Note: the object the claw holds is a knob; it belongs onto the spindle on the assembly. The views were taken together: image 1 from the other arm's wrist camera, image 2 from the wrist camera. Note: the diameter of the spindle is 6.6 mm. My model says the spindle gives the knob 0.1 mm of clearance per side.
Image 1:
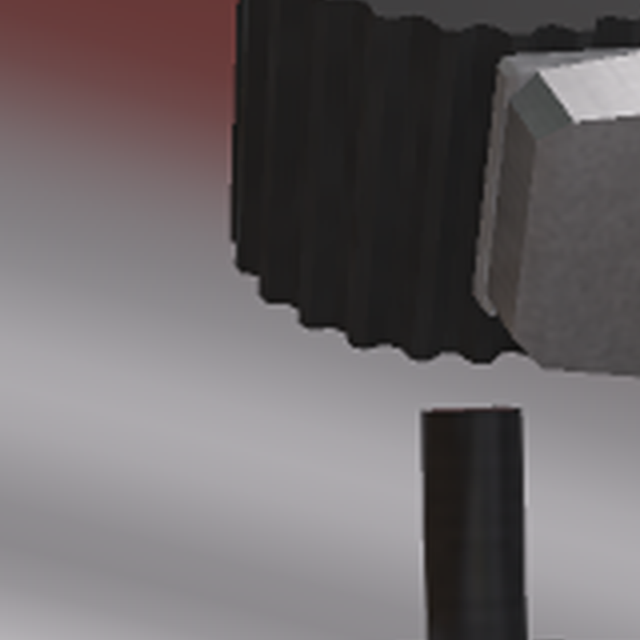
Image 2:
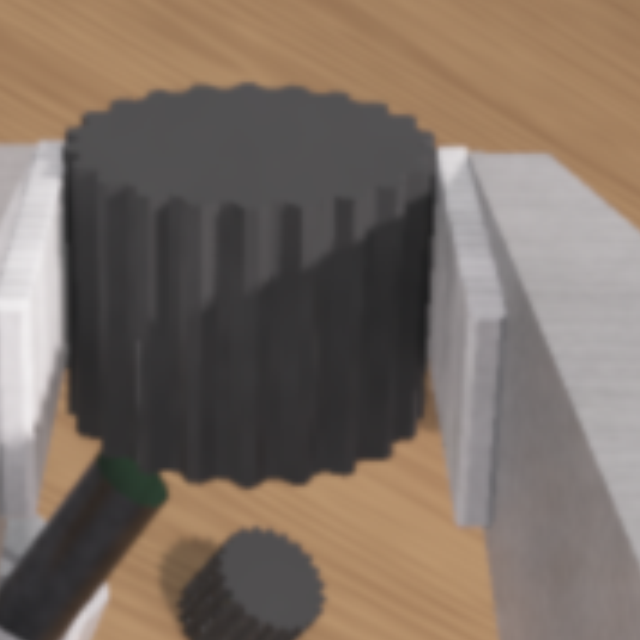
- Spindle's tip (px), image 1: (470, 409)
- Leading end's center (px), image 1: (440, 249)
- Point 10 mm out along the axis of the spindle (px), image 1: (466, 248)
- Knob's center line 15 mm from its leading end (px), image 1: (462, 29)
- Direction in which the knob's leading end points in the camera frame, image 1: [-0.10, 0.75, 0.65]
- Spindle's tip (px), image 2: (132, 476)
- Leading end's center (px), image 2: (245, 402)
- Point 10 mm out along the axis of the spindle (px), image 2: (202, 382)
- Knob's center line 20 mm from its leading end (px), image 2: (249, 154)
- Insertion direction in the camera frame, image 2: [-0.54, 0.75, 0.39]
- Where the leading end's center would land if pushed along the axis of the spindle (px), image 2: (174, 495)
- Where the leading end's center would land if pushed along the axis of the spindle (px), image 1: (444, 408)
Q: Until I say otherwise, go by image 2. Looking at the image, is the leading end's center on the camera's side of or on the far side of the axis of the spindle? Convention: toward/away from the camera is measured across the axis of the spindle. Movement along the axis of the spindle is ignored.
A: Far side
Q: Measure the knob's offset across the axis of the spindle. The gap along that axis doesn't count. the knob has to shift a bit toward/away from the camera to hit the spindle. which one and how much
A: toward, 1.5 mm
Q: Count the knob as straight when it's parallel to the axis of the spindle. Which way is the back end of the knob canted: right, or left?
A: It's canted left.
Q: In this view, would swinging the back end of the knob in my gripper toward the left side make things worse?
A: Yes
